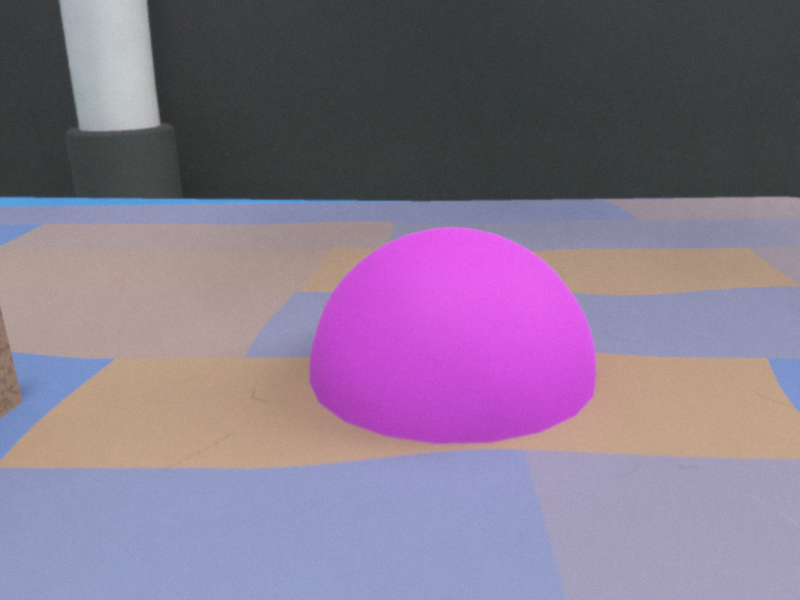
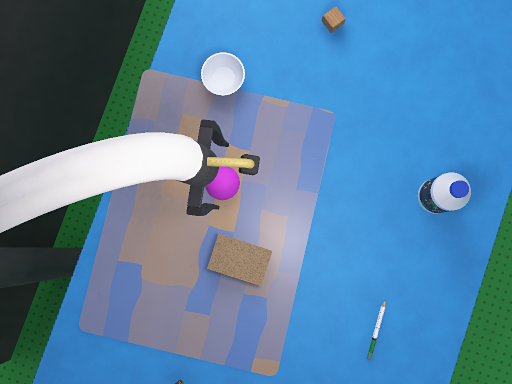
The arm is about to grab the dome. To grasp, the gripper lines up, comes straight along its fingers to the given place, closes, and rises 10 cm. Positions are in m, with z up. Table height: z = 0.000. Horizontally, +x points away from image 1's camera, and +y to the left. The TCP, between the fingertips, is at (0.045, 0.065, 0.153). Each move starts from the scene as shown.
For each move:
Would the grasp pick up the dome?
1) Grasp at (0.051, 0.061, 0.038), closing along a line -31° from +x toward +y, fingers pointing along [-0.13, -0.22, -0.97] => No.
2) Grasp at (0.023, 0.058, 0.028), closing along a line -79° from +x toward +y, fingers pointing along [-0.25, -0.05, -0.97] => No.
